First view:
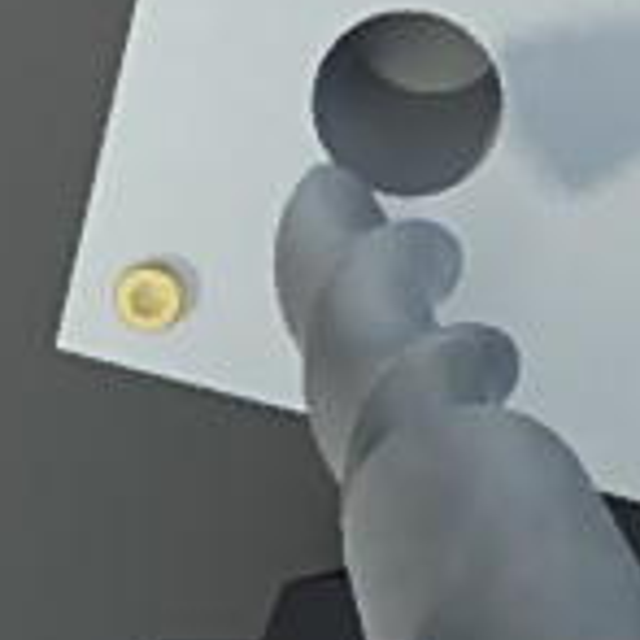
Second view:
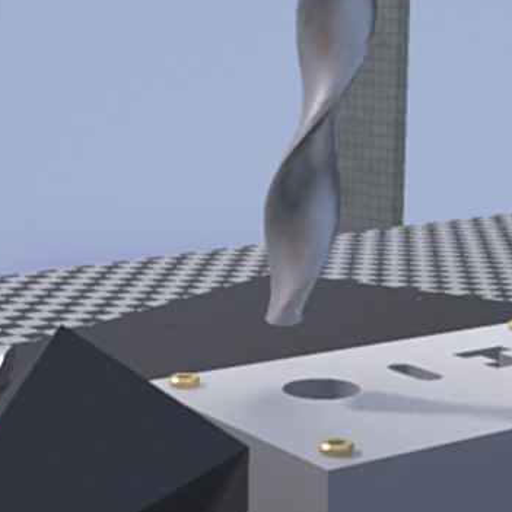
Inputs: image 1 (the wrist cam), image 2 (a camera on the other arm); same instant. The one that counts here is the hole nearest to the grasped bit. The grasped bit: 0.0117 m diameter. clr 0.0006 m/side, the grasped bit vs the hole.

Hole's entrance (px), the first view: [407, 104]
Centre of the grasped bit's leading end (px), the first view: [355, 242]
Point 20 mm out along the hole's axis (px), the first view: [388, 179]
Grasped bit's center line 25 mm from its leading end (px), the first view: [388, 323]
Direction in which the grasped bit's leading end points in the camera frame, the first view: [-0.08, -0.23, 0.97]
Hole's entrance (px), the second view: [321, 388]
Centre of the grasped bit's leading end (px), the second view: [284, 317]
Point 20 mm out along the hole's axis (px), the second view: [322, 266]
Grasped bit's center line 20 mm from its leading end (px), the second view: [305, 191]
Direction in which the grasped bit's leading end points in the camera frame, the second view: [-0.20, 0.91, 0.36]
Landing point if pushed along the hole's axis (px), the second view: [284, 393]
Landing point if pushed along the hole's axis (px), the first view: [368, 193]
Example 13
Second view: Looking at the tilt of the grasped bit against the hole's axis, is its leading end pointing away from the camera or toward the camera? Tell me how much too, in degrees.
2° away
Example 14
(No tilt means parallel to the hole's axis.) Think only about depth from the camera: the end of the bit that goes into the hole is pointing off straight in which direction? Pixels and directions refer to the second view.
Away from the camera
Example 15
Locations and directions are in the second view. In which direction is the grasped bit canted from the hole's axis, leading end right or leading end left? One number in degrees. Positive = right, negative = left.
-10
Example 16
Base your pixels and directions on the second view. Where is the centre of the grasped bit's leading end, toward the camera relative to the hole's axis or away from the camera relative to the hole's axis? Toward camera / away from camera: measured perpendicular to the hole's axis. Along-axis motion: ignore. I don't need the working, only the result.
Toward
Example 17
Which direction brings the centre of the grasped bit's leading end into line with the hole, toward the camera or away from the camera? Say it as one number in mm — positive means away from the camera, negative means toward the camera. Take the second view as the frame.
+3.0
